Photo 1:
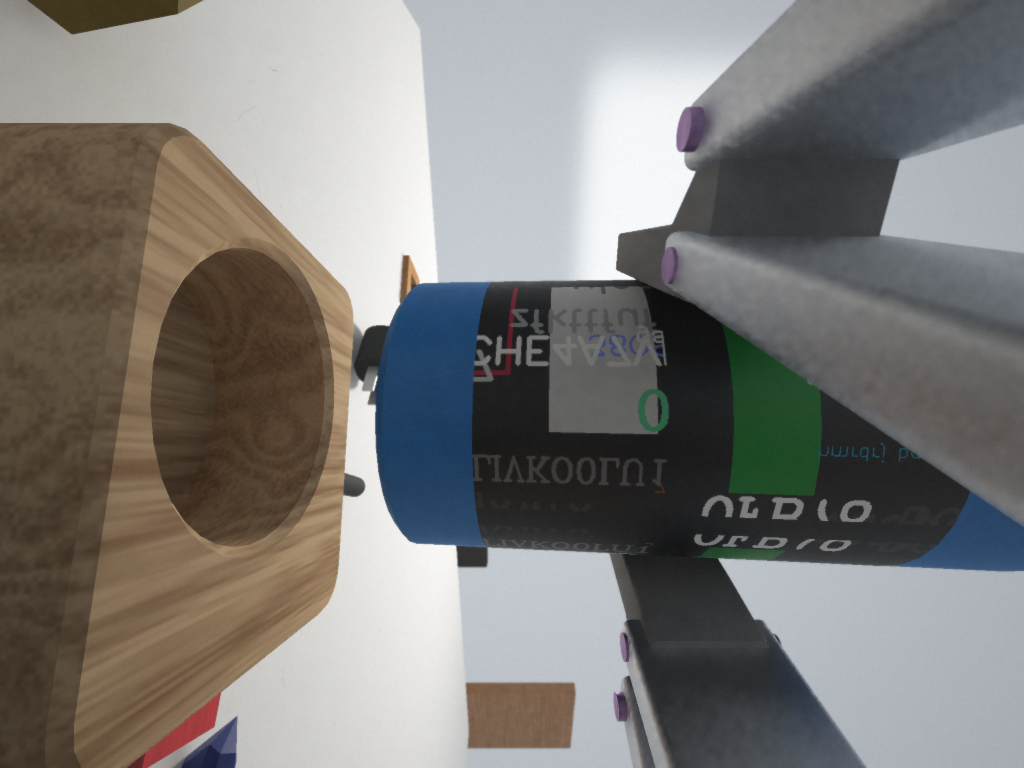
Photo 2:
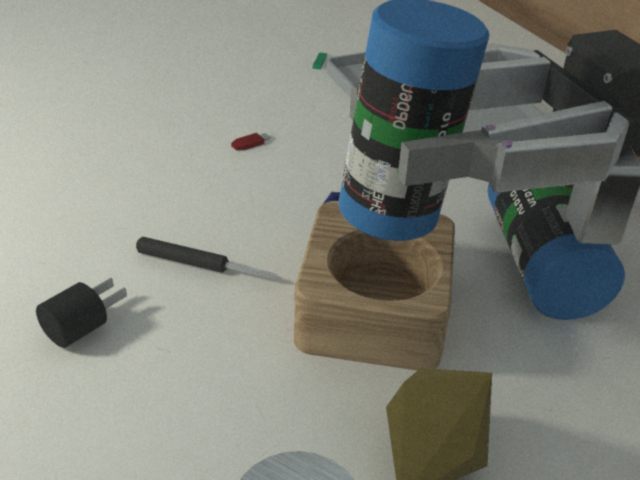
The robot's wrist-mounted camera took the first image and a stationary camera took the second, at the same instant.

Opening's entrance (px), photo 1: (273, 395)
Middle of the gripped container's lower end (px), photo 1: (422, 410)
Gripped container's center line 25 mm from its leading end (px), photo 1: (535, 412)
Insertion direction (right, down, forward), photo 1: [-1.00, 0.00, 0.00]
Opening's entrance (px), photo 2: (384, 261)
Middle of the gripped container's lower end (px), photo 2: (387, 212)
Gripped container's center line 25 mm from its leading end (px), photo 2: (396, 173)
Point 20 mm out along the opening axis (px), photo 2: (387, 233)
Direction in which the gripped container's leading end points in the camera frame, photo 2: [-0.13, 0.79, 0.60]
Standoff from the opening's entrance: 32.2 mm
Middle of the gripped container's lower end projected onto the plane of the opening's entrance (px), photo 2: (382, 258)
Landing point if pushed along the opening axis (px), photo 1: (275, 410)

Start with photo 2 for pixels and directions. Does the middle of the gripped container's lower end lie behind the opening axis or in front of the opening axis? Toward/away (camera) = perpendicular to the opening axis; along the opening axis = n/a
Behind

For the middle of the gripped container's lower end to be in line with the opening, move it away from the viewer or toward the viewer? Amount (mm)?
3.1 mm toward

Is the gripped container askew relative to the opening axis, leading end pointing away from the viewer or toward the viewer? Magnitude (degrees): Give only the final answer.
1° toward

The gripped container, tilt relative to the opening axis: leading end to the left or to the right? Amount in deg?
6° left

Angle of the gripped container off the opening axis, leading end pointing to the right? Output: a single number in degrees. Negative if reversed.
-6
